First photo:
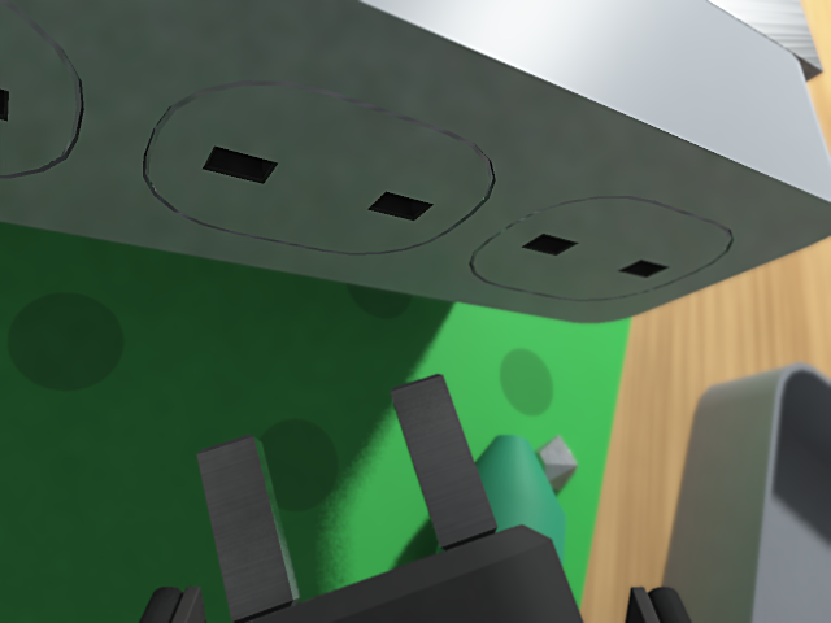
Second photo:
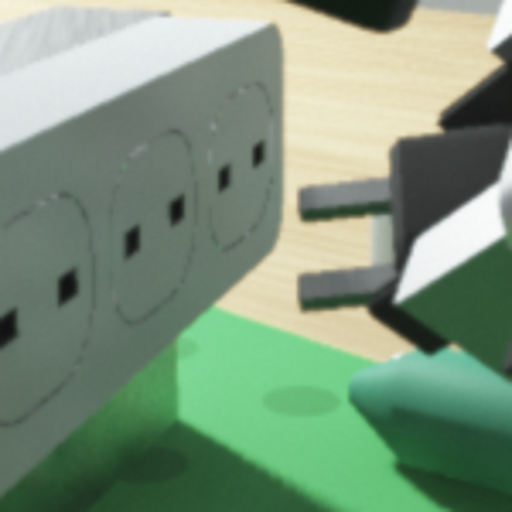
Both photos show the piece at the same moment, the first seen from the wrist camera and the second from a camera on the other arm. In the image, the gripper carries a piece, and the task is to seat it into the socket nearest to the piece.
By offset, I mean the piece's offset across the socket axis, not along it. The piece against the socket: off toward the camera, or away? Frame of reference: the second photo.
away
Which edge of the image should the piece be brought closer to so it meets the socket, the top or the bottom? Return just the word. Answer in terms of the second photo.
top
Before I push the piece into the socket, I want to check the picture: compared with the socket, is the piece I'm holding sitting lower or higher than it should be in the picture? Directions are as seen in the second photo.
lower
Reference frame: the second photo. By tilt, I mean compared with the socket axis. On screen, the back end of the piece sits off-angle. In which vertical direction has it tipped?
Up
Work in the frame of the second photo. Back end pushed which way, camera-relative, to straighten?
Toward the camera.
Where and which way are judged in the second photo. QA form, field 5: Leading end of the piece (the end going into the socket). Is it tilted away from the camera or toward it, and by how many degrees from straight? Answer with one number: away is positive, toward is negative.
-10°
